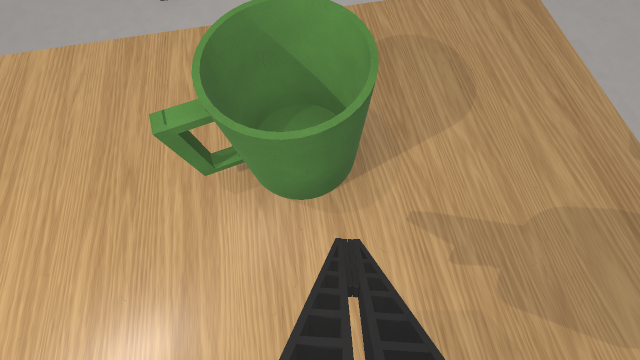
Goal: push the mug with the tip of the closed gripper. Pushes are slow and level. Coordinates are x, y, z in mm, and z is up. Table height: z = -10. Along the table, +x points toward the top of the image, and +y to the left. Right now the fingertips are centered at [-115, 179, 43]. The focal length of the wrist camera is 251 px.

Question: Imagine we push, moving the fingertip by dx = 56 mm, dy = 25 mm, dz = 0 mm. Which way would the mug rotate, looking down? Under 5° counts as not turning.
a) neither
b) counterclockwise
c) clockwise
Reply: a

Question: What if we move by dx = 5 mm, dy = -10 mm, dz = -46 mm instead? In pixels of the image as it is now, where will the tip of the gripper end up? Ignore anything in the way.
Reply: [356, 242]

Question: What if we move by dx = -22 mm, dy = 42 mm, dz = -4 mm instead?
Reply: [257, 292]
